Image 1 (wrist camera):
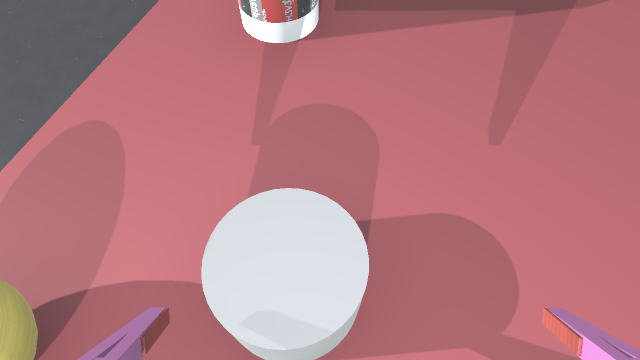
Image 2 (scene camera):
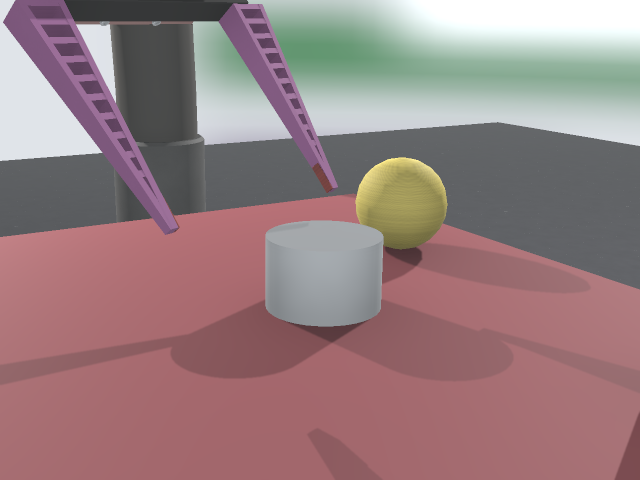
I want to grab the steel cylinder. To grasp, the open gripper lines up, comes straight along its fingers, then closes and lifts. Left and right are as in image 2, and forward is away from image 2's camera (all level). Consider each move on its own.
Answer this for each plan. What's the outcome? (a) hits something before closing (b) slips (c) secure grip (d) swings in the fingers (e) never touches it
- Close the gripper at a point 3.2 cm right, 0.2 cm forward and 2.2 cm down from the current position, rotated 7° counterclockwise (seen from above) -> c
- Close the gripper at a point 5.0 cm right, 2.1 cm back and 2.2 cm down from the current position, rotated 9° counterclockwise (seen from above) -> b
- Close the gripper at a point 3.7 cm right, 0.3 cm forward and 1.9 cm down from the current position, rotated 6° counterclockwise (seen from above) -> c
